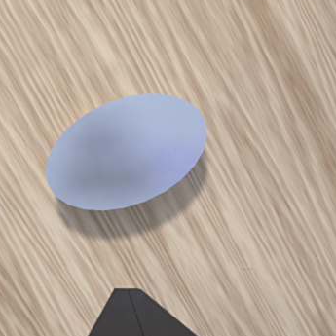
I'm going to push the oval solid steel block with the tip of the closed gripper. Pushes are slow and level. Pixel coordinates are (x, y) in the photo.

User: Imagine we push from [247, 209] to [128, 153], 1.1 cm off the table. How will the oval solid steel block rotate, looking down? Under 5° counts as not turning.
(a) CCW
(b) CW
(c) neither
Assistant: c
